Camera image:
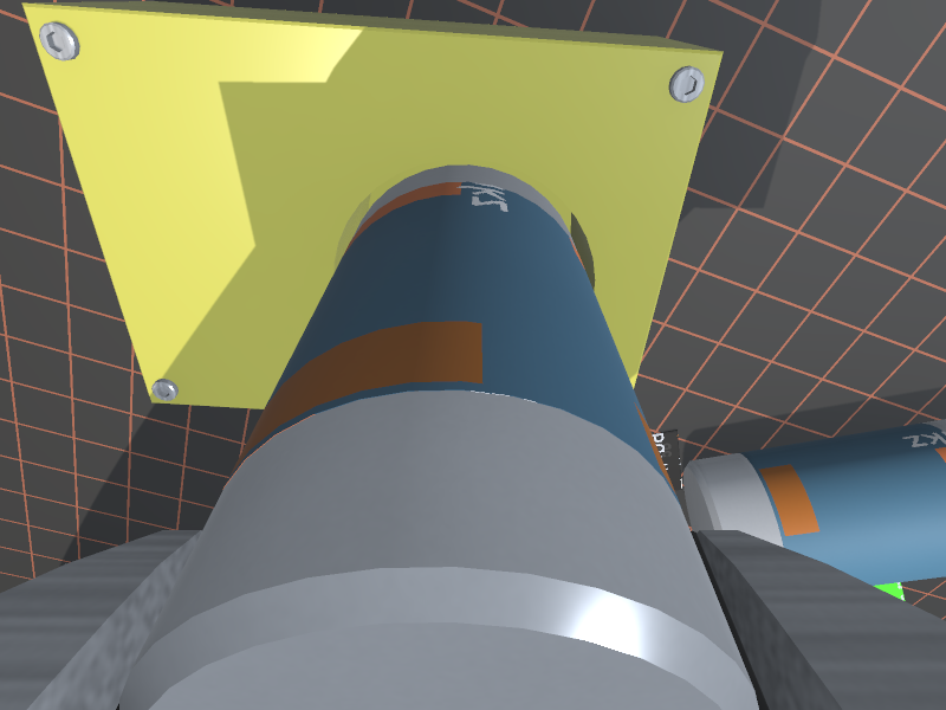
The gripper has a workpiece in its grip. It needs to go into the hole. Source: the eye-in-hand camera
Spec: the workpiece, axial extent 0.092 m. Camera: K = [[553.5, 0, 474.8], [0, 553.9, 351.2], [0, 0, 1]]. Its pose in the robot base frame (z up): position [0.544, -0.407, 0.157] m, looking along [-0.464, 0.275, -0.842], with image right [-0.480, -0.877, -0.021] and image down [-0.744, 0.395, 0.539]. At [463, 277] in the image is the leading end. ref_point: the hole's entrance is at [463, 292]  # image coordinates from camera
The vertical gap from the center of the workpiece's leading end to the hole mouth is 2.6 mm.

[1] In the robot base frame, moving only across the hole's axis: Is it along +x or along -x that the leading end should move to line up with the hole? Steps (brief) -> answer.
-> Move right ≈ 0.4 mm, along [-0.56, -0.83, 0.00]
Move farther from the camera ≈ 4.9 mm, along [-0.83, 0.56, 0.00]
x: 0.4 × -0.56 + 4.9 × -0.83 = -4.3 mm
=> -x
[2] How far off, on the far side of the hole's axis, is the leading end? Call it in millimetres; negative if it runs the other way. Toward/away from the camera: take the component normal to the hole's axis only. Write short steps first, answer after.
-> Leading end at [463, 277], hole at [463, 292]
Gap along the axis ≈ 2.6 mm
Pushed straight in, it lands at [463, 272]
Its miss has a component of 20.3 px closer to the camera
Scale that way ≈ 4.1 px/mm
Offset = 20.3 / 4.1 = 5.0 mm
=> -5.0
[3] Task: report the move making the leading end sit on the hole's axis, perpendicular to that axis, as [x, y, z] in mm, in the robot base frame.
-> [-4.3, 2.4, 0.0]
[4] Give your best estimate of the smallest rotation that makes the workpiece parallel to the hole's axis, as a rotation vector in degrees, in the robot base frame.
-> [-1, 0, 0]
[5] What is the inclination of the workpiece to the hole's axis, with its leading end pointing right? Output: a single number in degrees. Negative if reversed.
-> -1
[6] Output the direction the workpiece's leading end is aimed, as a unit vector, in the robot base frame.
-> [0.01, 0.02, -1.00]
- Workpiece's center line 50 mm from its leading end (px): [457, 429]
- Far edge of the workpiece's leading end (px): [456, 362]
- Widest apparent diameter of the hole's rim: 261 px
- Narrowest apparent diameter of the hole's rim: 235 px
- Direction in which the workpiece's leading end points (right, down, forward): [0.00, -0.54, 0.84]
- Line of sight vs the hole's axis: 27°
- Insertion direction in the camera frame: [0.02, -0.54, 0.84]
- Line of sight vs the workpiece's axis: 25°
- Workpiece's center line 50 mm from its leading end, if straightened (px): [449, 430]
